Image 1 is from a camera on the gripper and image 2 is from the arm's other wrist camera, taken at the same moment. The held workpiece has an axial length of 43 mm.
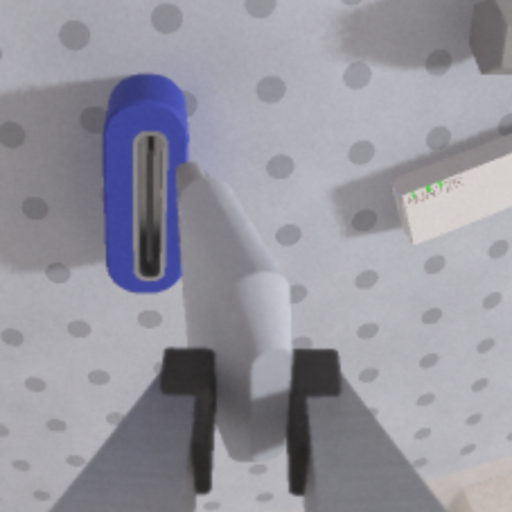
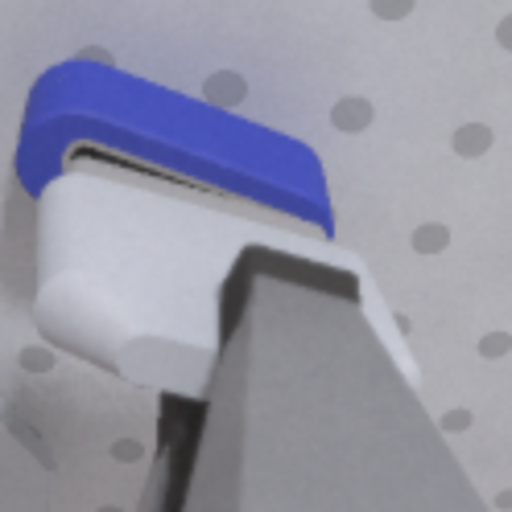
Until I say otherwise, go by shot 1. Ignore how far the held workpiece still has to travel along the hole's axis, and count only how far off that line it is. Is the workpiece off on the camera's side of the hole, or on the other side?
the camera's side

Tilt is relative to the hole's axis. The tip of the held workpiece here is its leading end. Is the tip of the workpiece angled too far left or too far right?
Too far left

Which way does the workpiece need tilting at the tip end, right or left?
Right

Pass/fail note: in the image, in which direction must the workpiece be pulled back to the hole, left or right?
Left

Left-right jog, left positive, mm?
8.0 mm

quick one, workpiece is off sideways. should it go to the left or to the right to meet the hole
to the left

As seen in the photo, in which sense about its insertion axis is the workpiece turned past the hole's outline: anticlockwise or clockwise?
anticlockwise

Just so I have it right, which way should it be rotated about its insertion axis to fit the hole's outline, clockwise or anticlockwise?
Clockwise

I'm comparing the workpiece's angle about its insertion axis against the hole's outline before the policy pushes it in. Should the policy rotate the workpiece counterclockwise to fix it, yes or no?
No.
